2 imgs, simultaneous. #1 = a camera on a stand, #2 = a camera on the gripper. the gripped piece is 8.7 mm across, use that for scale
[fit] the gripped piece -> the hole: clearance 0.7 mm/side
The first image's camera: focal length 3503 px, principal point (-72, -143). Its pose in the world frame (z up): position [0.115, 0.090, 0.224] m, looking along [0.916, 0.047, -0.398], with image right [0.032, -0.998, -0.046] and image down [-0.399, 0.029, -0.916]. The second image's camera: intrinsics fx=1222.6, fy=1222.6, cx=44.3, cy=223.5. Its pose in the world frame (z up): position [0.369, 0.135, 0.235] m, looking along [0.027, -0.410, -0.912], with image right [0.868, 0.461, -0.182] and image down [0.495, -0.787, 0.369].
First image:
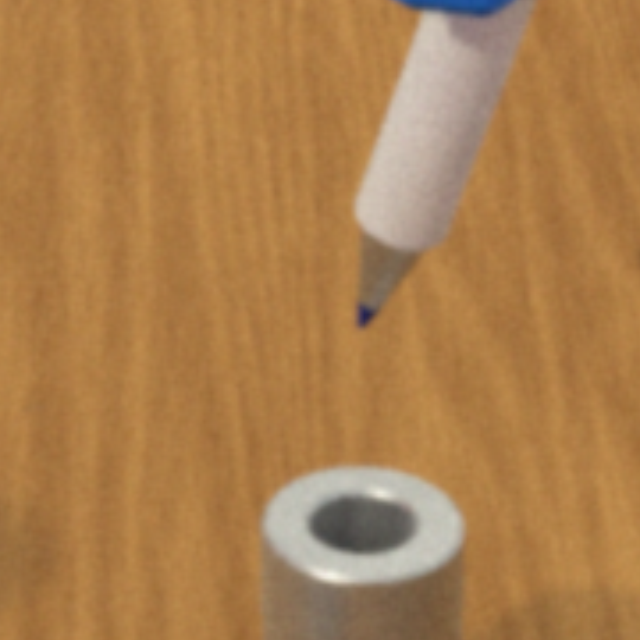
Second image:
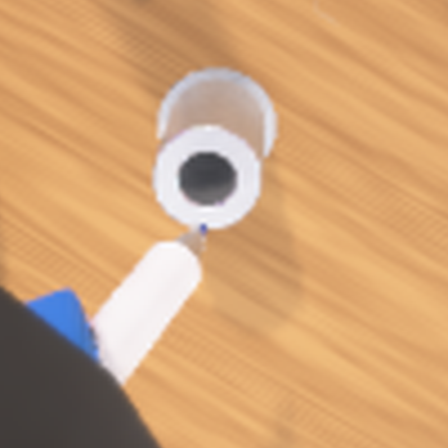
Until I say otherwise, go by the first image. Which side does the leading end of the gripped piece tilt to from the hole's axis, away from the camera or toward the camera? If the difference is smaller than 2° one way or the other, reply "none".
Away
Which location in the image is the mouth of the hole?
(362, 521)
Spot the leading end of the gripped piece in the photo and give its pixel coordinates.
(361, 325)
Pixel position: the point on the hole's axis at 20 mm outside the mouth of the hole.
(363, 339)
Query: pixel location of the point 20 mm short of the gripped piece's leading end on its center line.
(421, 163)
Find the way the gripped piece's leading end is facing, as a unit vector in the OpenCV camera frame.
[-0.20, 0.80, 0.57]
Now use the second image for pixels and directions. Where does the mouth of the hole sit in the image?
(206, 179)
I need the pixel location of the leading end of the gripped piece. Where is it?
(205, 226)
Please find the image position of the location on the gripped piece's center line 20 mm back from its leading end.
(156, 288)
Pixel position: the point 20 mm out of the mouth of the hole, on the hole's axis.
(198, 221)
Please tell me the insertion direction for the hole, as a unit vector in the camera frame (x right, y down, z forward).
[0.18, -0.37, 0.91]
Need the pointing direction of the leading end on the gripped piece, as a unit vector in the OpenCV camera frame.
[0.46, -0.45, 0.77]
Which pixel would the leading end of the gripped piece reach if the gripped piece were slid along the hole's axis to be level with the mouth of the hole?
(212, 182)
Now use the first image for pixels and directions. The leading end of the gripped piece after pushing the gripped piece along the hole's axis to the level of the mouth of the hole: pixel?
(360, 514)
